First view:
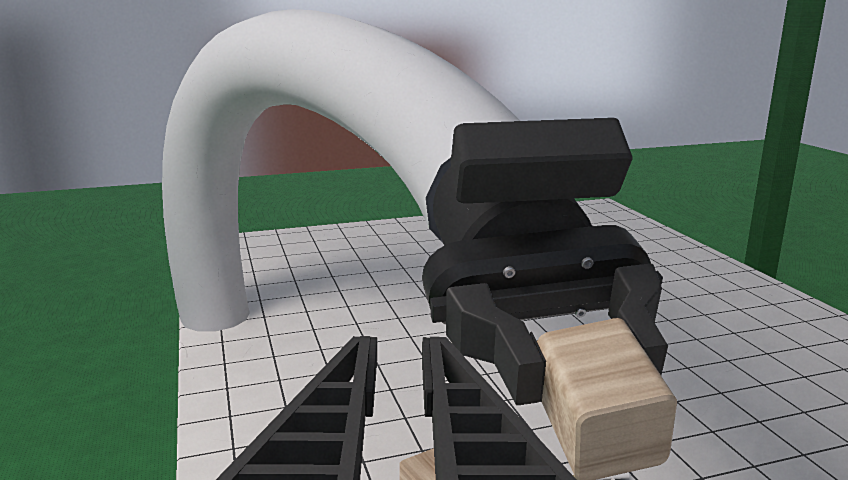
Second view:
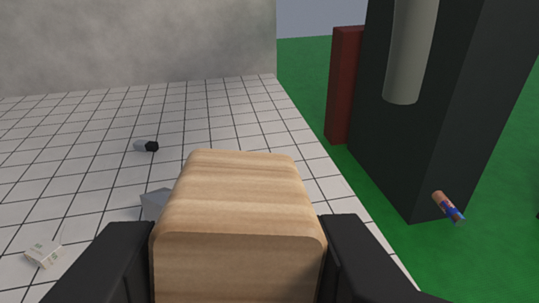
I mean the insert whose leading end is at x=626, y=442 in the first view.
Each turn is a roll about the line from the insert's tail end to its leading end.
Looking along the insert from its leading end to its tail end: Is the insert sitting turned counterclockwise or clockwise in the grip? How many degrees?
5.3° counterclockwise
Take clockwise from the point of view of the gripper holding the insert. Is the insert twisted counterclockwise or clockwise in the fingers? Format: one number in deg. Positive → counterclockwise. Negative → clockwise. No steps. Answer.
-5.3
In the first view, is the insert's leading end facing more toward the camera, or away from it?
toward
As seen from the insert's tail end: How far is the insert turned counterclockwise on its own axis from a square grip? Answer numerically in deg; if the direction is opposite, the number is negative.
-5.3
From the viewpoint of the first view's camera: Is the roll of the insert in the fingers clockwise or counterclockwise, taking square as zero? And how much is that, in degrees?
5.3° counterclockwise
